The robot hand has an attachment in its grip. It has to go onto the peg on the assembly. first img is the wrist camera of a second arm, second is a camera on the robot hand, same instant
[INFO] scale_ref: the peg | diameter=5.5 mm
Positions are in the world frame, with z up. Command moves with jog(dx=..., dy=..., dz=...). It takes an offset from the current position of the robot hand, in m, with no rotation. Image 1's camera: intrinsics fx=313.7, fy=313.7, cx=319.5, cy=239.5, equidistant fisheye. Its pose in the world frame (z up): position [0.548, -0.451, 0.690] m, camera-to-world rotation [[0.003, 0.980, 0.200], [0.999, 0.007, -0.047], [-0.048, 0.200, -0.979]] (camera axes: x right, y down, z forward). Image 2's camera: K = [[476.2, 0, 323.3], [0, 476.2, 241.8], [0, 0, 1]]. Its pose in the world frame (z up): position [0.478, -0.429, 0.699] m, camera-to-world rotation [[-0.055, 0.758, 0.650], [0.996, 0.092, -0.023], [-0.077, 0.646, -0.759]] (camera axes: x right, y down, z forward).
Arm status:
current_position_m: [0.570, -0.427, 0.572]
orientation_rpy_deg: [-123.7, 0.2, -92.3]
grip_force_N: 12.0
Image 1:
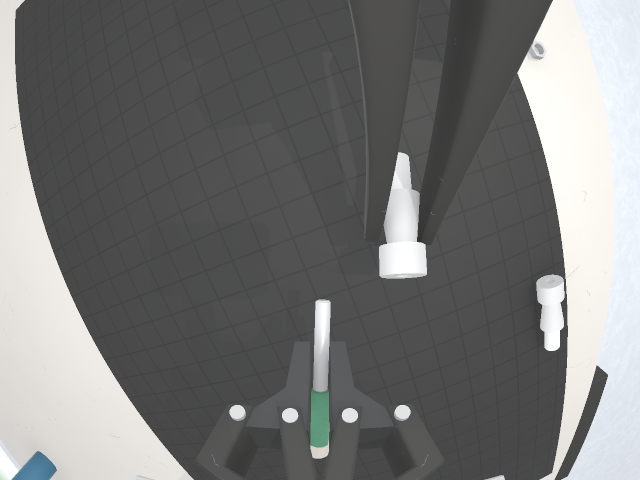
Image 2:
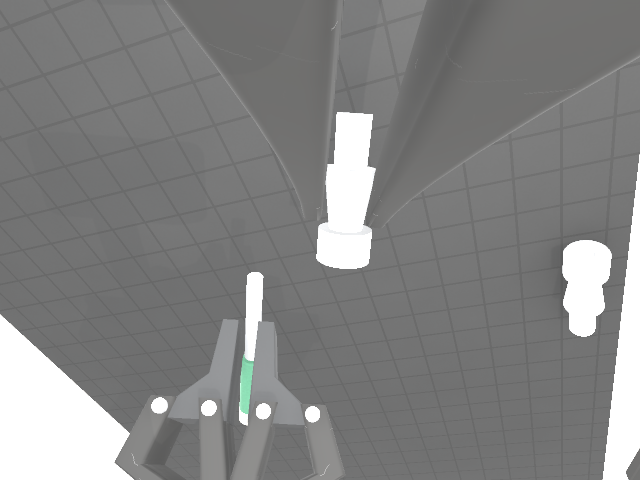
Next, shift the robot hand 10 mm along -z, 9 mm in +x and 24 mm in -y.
jog(dx=0.009, dy=-0.024, dz=-0.010)
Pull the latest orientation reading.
[-123.7, 0.2, -92.3]
